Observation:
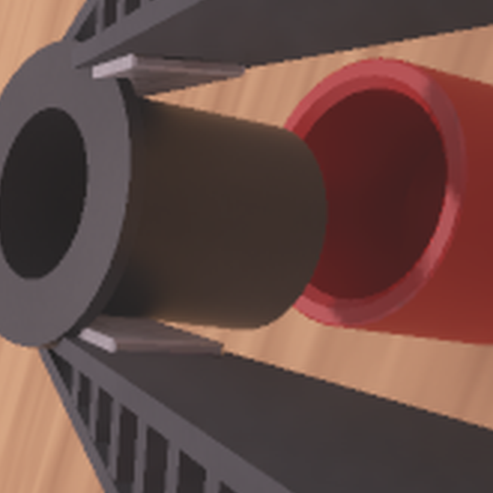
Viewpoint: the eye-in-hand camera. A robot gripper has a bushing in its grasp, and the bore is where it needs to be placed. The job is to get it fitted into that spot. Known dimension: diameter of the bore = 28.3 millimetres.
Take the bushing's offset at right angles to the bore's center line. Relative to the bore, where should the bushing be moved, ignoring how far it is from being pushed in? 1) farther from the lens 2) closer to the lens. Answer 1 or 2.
1
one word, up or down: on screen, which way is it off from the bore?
down
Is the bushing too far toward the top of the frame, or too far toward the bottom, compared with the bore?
Too far toward the bottom
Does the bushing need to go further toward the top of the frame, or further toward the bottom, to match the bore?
Further toward the top
